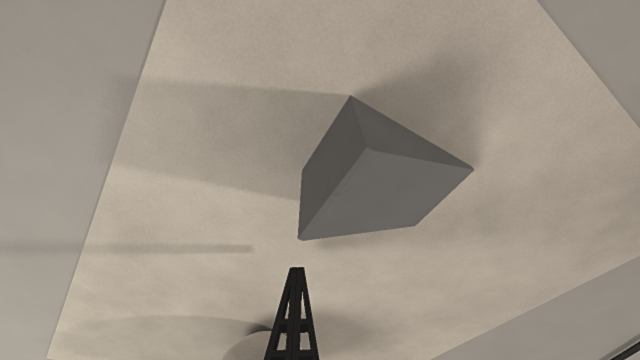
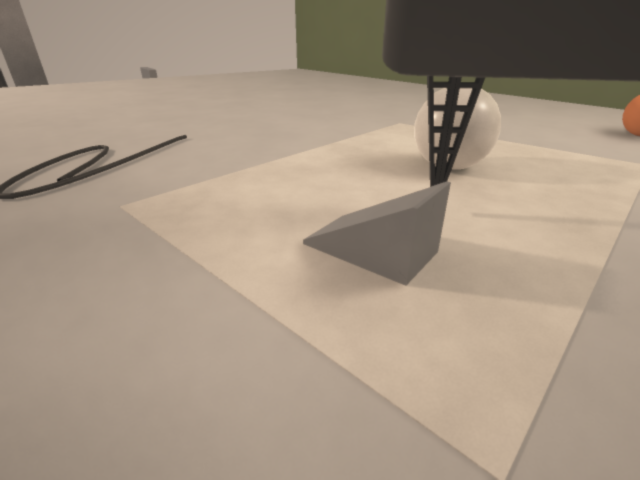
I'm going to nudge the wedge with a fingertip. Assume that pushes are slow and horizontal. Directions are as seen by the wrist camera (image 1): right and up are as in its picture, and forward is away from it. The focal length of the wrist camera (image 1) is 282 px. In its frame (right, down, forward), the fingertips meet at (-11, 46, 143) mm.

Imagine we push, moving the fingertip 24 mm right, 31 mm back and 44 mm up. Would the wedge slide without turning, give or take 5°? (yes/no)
no

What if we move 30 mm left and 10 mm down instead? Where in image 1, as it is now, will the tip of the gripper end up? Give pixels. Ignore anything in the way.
(237, 290)
